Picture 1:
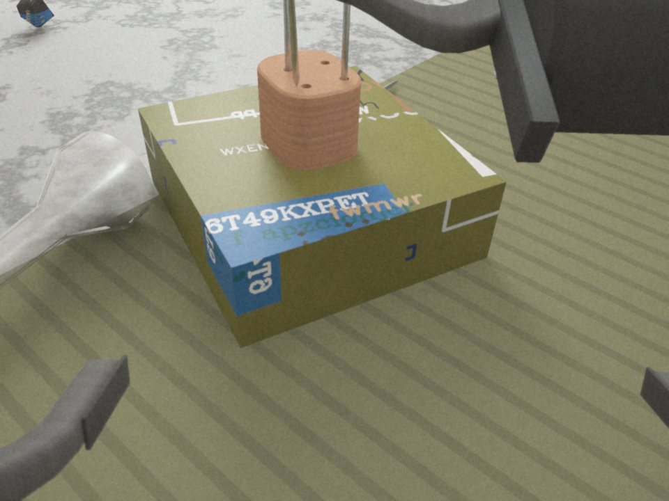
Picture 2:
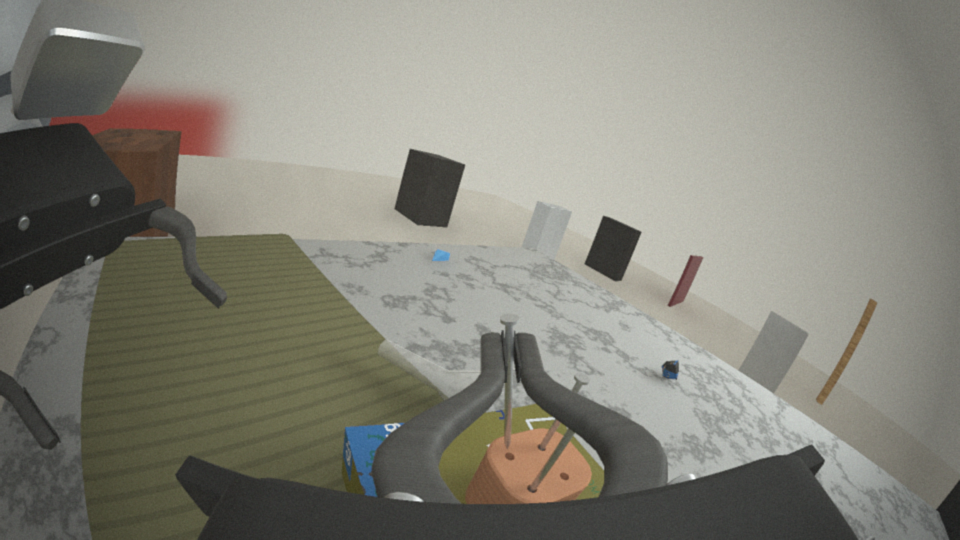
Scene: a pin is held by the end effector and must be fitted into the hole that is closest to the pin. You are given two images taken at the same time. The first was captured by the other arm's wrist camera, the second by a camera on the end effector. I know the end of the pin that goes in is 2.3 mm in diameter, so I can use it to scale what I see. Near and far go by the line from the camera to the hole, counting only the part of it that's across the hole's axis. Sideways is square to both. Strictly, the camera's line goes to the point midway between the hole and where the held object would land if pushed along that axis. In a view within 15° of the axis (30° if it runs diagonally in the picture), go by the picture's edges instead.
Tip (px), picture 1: (296, 86)
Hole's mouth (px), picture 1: (306, 86)
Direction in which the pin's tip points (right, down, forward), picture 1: [0.00, 0.51, 0.86]
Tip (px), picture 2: (507, 449)
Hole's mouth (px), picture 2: (509, 456)
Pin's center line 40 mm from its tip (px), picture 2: (509, 347)
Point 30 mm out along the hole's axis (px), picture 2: (546, 389)
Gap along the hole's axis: 0.0 cm
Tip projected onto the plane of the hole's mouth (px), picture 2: (507, 449)
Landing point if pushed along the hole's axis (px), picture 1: (296, 86)

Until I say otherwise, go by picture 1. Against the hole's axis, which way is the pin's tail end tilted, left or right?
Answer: Left

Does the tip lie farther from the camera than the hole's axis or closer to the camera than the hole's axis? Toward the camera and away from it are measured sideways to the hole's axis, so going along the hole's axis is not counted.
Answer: Closer

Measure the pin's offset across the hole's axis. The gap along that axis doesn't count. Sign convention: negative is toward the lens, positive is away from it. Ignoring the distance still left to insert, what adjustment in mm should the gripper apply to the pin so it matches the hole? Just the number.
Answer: 1

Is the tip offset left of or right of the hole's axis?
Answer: Left

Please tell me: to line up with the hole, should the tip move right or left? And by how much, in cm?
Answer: Right, 0.3 cm

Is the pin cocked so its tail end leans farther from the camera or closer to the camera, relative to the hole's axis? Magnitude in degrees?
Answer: Closer, 18°

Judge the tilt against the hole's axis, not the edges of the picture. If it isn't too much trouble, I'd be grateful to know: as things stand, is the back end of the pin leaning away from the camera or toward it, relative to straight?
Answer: Toward
